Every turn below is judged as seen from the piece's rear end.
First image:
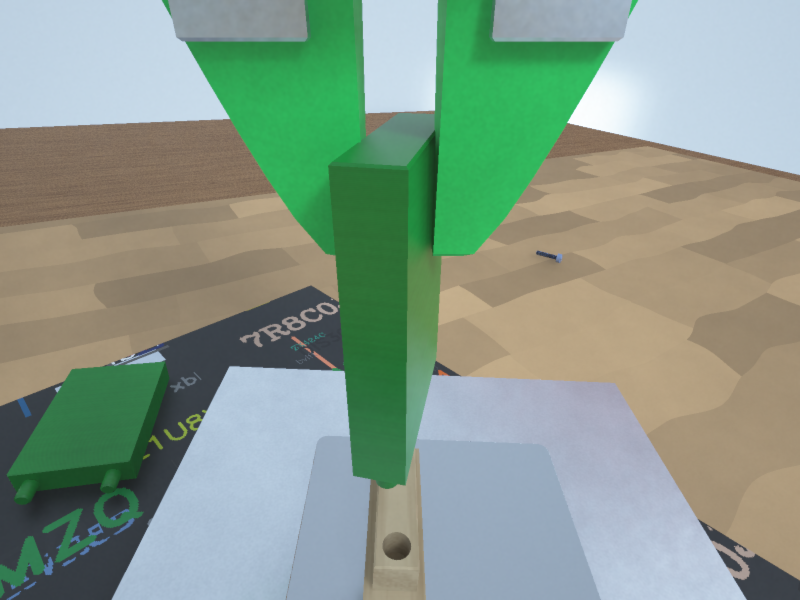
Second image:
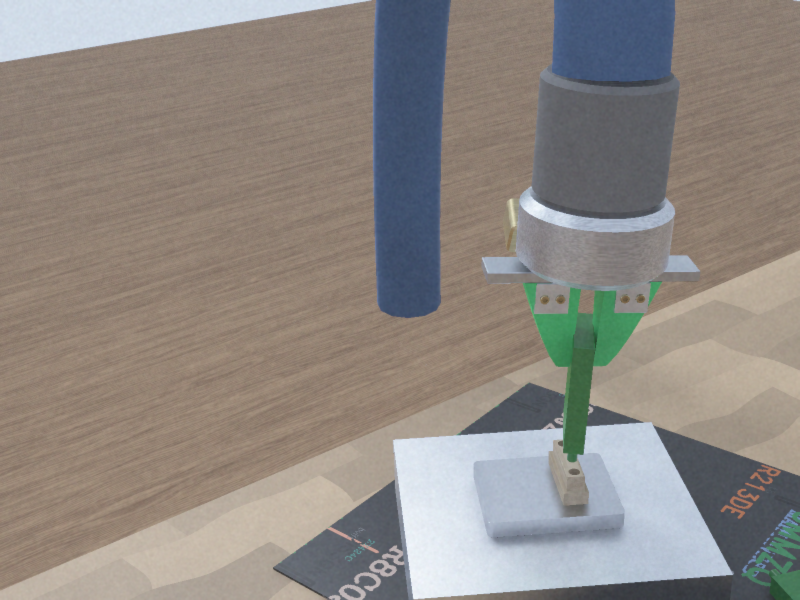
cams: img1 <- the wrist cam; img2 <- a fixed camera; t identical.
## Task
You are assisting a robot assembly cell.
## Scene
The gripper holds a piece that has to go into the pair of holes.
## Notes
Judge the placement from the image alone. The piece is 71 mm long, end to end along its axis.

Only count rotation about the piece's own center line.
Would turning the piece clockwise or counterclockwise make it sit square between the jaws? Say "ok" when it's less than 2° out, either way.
counterclockwise

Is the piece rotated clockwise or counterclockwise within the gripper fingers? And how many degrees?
clockwise, 12.3°

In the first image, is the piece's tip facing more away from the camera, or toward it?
away
